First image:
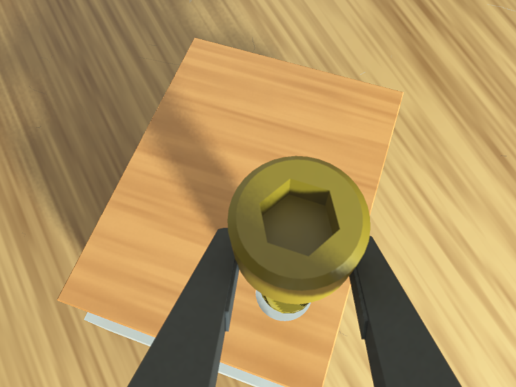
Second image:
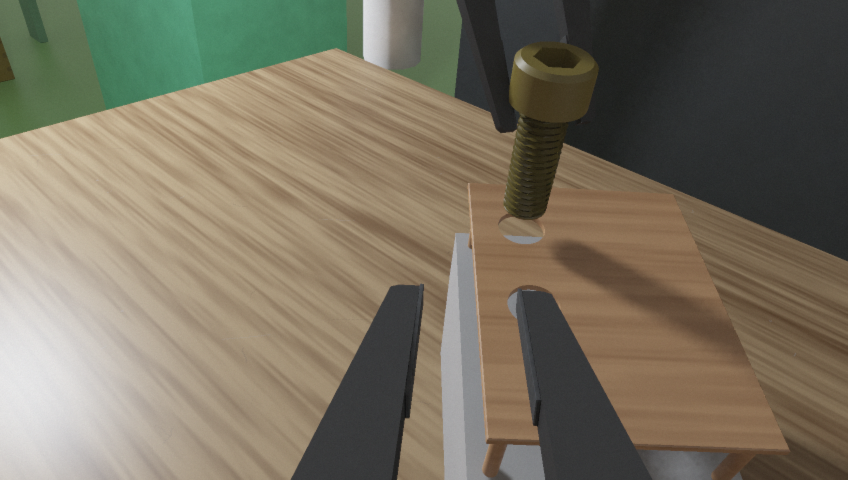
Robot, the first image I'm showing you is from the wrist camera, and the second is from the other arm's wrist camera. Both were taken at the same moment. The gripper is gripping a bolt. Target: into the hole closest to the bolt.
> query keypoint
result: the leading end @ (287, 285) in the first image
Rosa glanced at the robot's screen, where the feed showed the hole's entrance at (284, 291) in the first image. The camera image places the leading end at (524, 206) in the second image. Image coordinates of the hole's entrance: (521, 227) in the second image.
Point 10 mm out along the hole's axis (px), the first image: (284, 284)
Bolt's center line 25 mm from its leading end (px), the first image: (291, 263)
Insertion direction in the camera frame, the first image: [0.03, 0.41, 0.91]
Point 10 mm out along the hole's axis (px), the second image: (526, 207)
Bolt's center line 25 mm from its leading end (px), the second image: (537, 148)
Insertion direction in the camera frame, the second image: [-0.06, 0.71, 0.70]
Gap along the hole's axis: 10 mm
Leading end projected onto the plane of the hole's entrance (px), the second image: (519, 227)
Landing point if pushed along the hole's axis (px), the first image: (286, 293)
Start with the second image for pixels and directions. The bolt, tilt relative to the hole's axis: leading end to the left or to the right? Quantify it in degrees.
1° right
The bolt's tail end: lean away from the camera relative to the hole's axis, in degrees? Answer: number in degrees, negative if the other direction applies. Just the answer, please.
1
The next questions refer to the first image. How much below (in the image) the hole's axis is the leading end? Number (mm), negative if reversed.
0
